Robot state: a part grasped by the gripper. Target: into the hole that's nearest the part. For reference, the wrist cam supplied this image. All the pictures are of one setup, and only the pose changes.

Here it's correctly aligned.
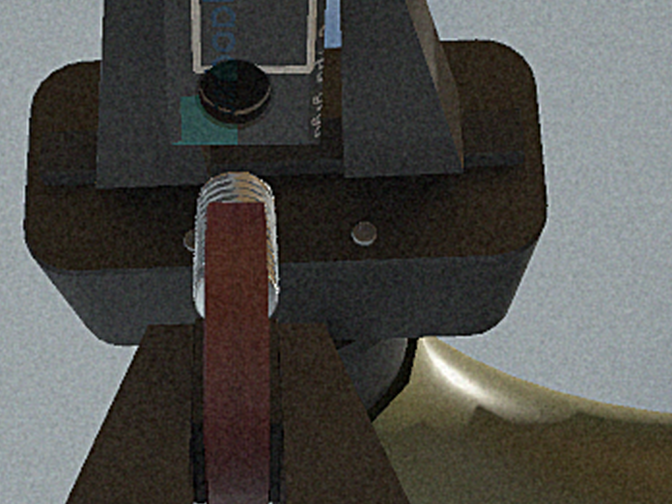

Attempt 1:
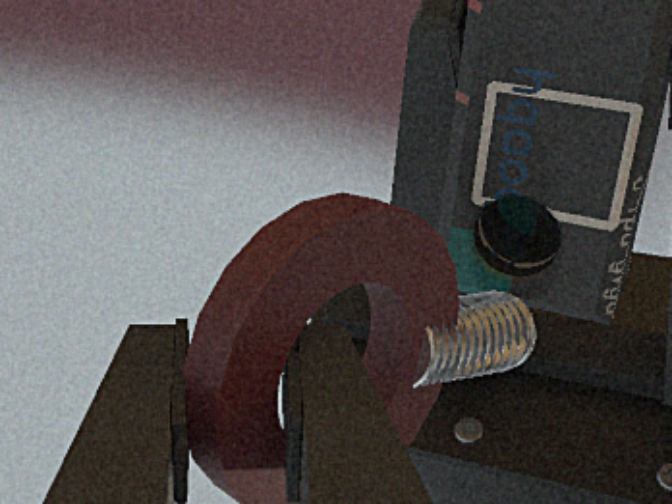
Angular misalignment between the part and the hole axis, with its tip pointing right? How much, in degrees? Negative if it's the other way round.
29

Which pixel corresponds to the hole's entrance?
(515, 238)

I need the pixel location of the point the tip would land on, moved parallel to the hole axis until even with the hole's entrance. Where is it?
(510, 316)

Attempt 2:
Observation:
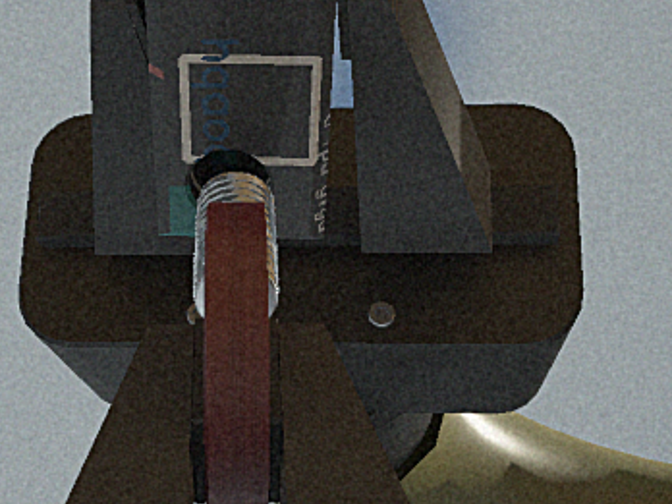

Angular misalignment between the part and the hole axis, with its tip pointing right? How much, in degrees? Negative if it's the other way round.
-3

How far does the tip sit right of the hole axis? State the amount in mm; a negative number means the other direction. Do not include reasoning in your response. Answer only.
1

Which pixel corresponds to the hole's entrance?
(229, 186)

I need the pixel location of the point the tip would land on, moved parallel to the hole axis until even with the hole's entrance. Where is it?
(237, 179)
